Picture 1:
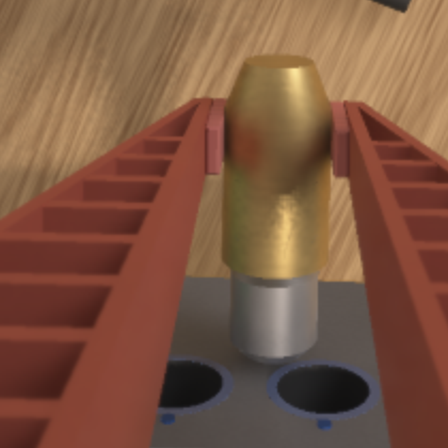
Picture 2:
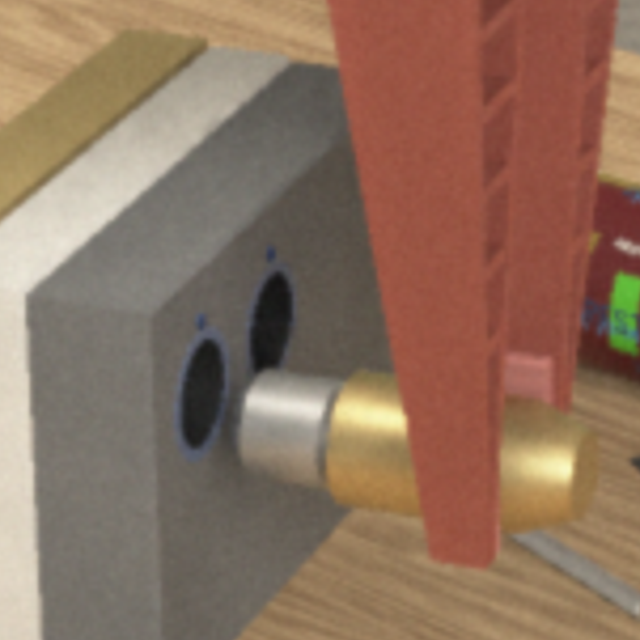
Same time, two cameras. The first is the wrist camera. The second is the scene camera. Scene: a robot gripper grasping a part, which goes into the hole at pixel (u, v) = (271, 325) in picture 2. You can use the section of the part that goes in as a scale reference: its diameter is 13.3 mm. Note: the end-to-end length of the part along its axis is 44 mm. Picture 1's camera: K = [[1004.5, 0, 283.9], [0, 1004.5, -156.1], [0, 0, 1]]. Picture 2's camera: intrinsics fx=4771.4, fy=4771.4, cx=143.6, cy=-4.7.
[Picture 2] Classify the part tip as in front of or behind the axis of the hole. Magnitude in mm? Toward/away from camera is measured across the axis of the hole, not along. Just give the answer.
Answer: 9 mm in front
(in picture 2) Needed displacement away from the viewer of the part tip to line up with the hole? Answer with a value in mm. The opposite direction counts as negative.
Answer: 9
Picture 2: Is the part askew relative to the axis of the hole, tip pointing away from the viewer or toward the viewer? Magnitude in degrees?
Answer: 0 degrees
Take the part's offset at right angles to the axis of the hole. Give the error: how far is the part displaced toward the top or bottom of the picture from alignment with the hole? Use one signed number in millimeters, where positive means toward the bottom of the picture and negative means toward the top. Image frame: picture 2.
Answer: +12 mm
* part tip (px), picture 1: (272, 348)
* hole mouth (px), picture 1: (176, 383)
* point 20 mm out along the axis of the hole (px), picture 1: (180, 245)
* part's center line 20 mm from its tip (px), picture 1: (275, 216)
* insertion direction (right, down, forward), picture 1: [-0.02, 1.00, -0.01]
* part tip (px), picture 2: (246, 421)
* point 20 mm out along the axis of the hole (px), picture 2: (421, 348)
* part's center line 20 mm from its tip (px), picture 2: (398, 445)
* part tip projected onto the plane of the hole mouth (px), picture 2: (228, 418)
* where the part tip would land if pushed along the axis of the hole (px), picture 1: (272, 363)
